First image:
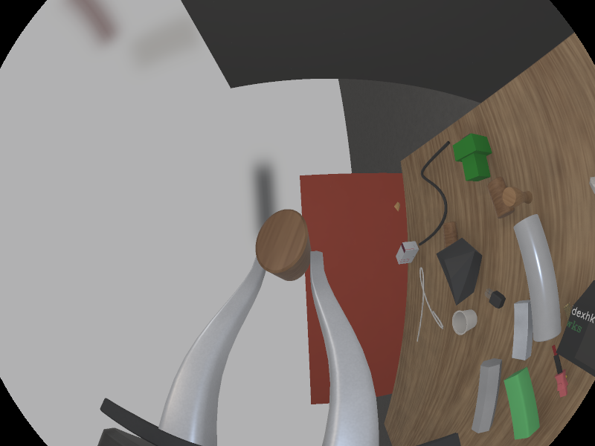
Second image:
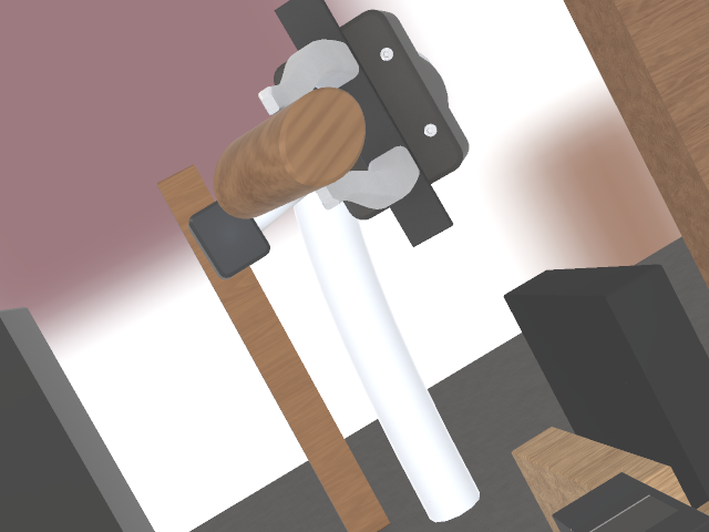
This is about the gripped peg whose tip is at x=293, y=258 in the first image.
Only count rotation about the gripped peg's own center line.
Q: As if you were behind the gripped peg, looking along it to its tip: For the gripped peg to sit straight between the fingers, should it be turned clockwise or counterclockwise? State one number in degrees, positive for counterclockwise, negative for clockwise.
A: +19
